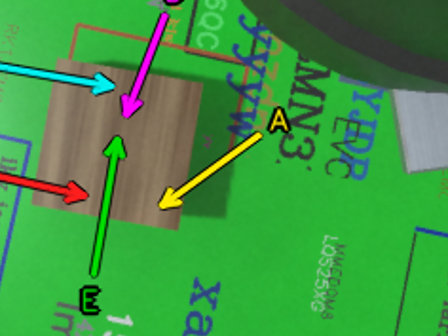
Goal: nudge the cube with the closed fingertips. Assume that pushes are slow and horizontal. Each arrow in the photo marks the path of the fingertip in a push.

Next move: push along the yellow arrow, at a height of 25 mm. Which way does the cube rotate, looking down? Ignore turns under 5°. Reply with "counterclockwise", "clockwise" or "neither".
clockwise
